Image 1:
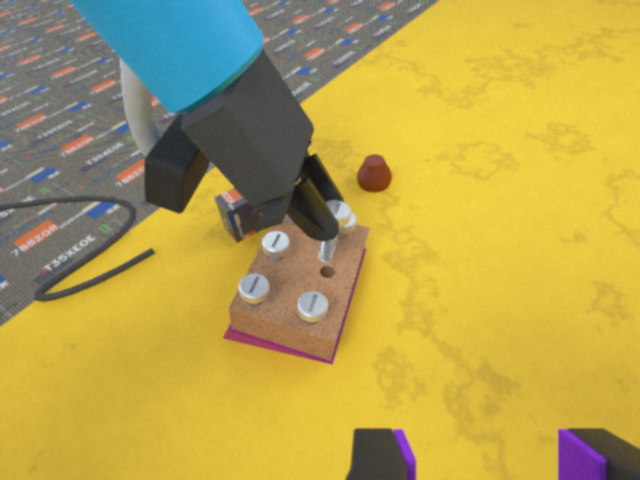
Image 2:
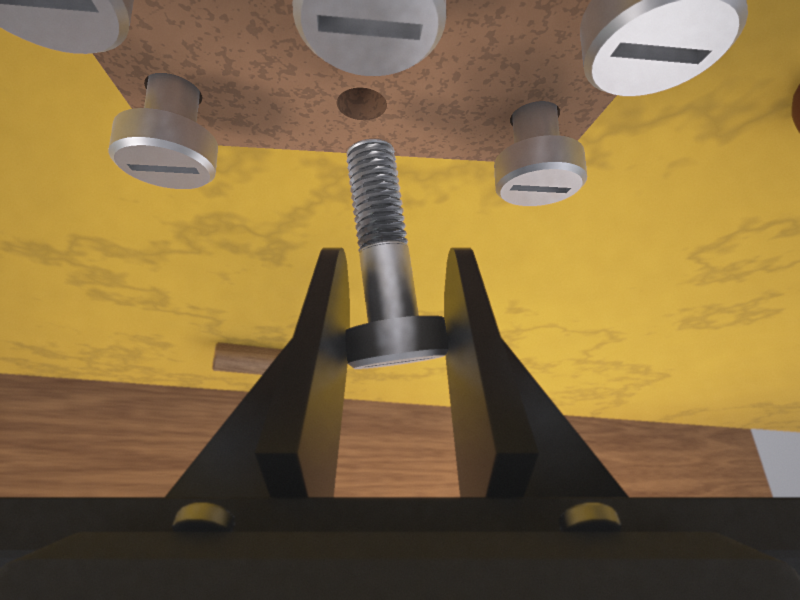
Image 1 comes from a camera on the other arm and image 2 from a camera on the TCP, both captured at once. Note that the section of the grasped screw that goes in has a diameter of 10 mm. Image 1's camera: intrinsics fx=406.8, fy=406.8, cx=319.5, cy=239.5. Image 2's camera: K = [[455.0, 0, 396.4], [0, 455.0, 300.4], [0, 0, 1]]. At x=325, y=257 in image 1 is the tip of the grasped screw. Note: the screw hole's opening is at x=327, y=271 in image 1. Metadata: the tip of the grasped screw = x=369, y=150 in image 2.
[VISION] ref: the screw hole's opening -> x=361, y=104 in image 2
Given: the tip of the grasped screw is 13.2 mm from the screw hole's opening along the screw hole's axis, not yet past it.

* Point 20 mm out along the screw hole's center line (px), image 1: x=330, y=254
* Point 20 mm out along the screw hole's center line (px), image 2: x=360, y=189
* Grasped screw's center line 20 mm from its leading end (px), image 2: x=383, y=244
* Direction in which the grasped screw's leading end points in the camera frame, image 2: [-0.14, -0.97, 0.18]
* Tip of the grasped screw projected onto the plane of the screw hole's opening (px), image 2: x=370, y=94
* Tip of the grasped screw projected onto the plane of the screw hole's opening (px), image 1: x=323, y=268
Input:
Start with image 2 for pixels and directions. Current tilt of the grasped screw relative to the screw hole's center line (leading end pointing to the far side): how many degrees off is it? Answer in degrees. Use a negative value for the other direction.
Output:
-2
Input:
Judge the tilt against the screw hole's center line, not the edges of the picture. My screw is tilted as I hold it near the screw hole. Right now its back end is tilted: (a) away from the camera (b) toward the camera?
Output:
a
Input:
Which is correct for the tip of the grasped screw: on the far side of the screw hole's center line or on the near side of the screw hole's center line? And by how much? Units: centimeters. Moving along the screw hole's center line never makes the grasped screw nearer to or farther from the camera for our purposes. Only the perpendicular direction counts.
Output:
Near side, 0.36 cm
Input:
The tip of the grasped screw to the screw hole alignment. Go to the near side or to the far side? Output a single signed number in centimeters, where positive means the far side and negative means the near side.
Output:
0.36
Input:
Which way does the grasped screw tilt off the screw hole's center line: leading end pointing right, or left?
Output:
Left
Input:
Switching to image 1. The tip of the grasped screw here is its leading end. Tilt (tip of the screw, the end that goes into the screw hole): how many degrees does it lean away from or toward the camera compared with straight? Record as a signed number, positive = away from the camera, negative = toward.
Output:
-8°
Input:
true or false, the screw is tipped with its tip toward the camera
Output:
true
